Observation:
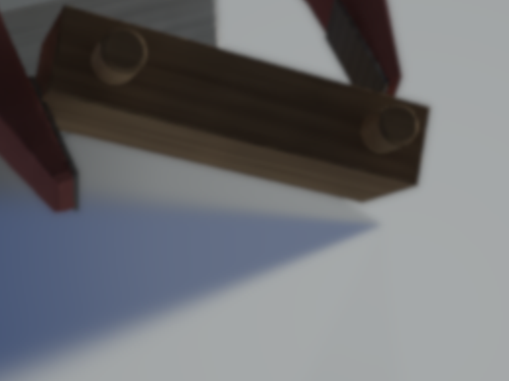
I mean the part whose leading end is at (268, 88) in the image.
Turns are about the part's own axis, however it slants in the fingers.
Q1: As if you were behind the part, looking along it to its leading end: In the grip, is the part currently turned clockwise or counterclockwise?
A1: counterclockwise
